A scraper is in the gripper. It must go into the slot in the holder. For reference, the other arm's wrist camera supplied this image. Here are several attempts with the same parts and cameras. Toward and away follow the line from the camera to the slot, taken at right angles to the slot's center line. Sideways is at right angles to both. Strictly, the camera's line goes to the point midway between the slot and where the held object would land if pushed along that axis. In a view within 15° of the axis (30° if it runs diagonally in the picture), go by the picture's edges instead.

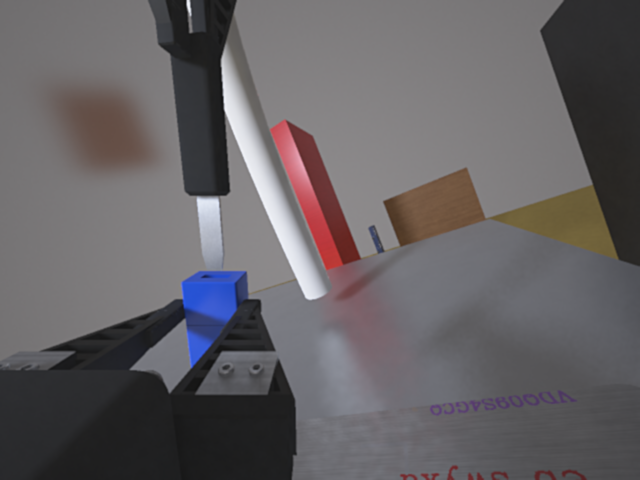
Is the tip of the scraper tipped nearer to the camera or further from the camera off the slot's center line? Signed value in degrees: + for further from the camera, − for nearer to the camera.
0.0

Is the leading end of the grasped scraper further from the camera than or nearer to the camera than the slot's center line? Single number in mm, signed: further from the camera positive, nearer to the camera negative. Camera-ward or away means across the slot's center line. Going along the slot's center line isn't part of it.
-6

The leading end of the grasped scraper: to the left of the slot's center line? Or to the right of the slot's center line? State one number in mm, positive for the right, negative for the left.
0
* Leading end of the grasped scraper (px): (214, 270)
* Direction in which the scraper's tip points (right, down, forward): [0.00, 0.98, 0.18]

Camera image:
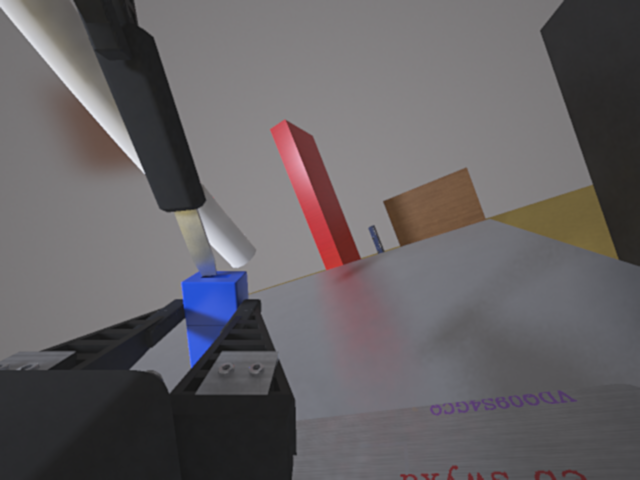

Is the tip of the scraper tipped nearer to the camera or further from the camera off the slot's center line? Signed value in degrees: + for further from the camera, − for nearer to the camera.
9.9

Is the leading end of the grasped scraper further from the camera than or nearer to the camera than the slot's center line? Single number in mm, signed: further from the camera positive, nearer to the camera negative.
1

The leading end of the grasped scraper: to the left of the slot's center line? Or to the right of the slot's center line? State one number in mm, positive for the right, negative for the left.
-3
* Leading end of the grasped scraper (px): (209, 274)
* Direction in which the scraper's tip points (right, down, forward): [0.11, 0.90, 0.41]

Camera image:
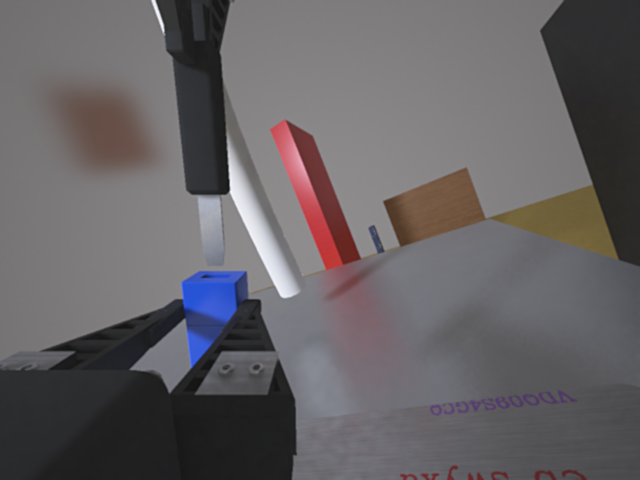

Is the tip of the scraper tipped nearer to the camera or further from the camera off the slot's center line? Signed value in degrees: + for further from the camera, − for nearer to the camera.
0.0

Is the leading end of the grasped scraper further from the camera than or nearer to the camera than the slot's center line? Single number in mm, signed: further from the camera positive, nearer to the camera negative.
0

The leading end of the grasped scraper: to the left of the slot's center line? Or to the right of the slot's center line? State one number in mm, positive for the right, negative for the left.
0
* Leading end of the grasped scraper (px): (215, 265)
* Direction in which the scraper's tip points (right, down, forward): [0.00, 0.98, 0.18]

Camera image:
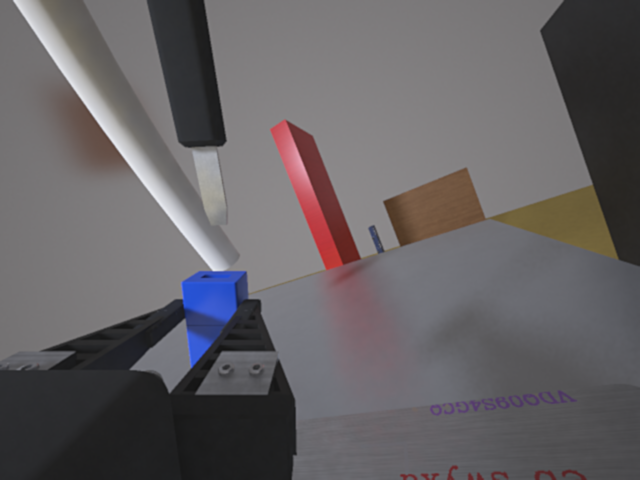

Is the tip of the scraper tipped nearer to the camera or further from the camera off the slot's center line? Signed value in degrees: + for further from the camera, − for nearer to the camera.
6.6

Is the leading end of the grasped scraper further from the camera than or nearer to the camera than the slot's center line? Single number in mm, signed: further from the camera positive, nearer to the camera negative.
-3

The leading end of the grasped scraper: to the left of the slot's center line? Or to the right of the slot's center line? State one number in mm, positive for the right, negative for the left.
3
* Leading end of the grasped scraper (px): (219, 224)
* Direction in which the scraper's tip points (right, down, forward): [0.04, 0.94, 0.33]

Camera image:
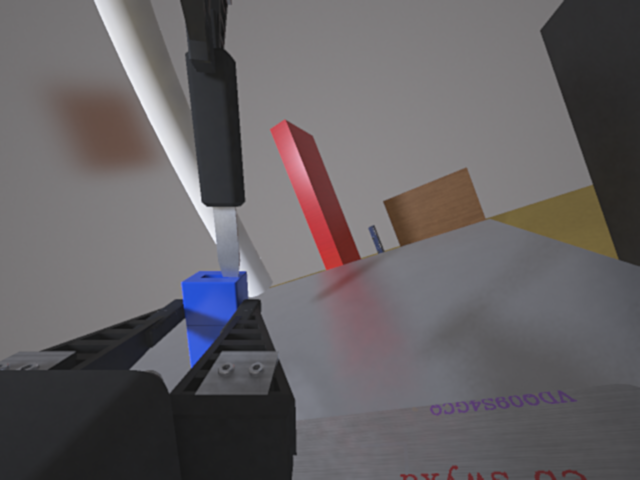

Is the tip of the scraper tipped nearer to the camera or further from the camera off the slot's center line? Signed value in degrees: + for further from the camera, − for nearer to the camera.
1.7

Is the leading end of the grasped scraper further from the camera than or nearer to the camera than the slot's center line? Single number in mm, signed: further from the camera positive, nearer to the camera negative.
-4

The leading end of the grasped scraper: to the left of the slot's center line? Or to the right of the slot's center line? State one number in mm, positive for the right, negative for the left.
6
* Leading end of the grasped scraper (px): (230, 276)
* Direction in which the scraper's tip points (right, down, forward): [0.00, 0.98, 0.22]

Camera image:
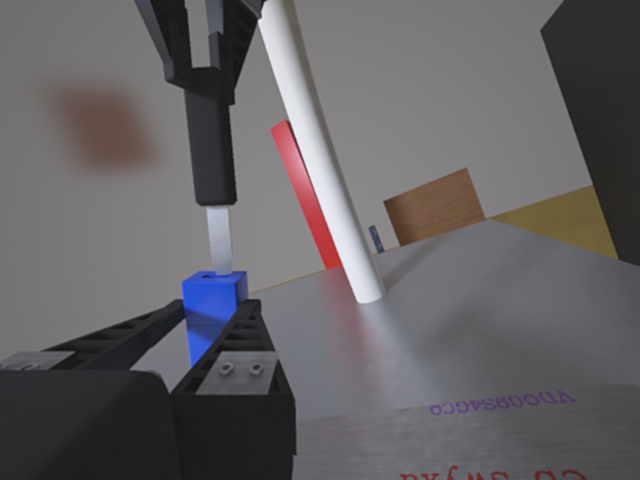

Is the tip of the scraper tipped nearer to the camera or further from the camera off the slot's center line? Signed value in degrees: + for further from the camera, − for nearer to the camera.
-5.5

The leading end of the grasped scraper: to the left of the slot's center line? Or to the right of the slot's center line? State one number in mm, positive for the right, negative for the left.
4
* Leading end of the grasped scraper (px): (224, 274)
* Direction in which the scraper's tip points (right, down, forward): [0.05, 0.99, 0.10]
